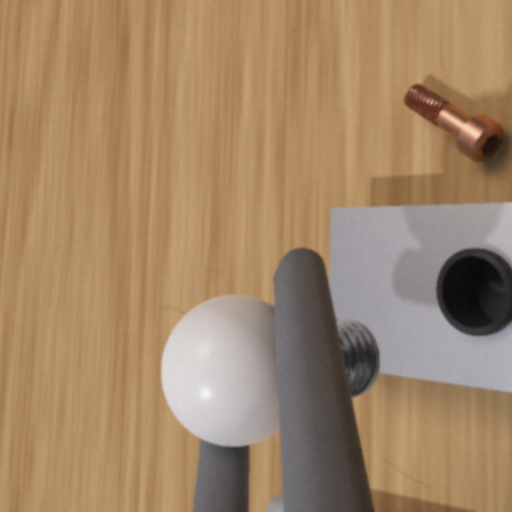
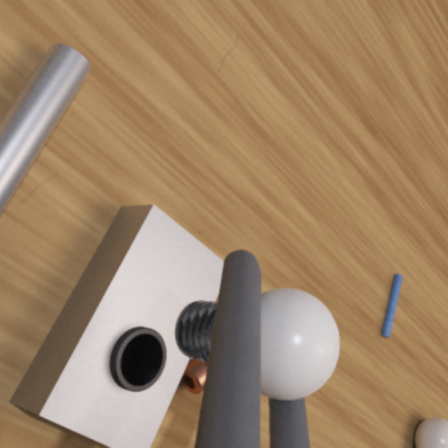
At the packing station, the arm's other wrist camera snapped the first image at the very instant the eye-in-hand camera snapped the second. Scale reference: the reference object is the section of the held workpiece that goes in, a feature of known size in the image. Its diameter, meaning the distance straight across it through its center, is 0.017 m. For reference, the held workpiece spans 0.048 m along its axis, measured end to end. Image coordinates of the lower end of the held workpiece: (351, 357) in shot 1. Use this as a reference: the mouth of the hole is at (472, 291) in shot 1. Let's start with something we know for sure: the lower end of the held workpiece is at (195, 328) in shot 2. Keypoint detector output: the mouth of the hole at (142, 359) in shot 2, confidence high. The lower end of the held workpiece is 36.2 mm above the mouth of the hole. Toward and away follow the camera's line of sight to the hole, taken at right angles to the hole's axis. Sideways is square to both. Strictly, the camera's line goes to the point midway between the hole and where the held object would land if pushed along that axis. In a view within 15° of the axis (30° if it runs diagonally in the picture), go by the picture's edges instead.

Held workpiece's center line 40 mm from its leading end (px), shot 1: (214, 370)
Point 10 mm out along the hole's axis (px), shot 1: (450, 292)
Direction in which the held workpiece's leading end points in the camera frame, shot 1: [0.70, 0.13, 0.70]
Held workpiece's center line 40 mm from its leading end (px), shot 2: (301, 345)
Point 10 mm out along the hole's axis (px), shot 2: (160, 364)
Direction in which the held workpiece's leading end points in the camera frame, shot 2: [-0.74, 0.07, 0.67]
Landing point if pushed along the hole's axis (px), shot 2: (125, 316)
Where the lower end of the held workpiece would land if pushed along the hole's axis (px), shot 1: (441, 347)

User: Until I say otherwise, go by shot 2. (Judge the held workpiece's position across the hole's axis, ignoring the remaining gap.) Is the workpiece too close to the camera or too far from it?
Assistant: Too close

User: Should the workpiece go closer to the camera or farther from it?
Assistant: Farther
